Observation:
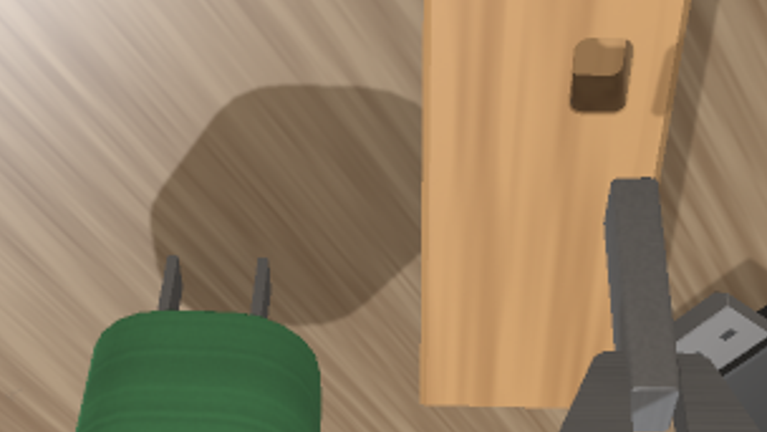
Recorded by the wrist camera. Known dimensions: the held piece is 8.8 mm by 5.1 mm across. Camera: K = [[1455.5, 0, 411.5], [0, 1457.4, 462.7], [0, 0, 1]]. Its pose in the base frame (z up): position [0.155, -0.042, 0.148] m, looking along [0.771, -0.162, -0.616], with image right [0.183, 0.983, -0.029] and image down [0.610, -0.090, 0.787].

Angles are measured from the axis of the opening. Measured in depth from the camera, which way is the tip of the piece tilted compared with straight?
Toward the camera

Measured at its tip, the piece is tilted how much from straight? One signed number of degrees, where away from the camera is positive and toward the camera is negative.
-9°

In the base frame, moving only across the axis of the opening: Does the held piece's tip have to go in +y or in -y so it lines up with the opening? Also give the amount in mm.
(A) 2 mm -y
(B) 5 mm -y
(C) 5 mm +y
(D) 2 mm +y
A

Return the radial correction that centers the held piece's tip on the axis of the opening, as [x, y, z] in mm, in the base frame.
[-8.1, -1.9, 0.0]

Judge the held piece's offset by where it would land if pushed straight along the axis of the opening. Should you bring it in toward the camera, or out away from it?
In toward the camera

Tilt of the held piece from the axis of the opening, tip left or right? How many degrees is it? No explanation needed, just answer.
0°

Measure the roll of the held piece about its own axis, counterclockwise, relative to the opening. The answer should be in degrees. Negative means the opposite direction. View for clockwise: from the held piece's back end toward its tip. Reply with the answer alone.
0

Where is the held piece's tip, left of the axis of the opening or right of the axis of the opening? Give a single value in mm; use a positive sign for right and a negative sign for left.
2

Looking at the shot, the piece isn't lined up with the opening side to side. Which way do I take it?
Left

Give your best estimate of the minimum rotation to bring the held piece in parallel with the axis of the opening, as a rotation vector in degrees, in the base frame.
[0, -9, 0]

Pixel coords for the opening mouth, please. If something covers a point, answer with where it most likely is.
(601, 77)

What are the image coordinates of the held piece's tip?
(630, 202)

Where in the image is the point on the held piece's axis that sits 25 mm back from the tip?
(648, 393)

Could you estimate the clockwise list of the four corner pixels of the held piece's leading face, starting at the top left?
(611, 176), (658, 176), (647, 226), (602, 226)

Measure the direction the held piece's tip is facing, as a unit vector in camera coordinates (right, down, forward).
[0.00, -0.87, 0.49]

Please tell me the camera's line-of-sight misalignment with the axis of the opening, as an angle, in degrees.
37°

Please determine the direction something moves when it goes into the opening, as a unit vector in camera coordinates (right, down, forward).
[0.03, -0.79, 0.62]

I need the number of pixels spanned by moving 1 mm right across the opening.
9.0

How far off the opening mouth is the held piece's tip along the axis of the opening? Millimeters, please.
12 mm

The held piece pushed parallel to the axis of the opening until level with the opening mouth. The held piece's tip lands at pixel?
(623, 132)

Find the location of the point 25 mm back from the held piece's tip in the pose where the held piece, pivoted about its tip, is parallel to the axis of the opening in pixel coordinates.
(645, 370)
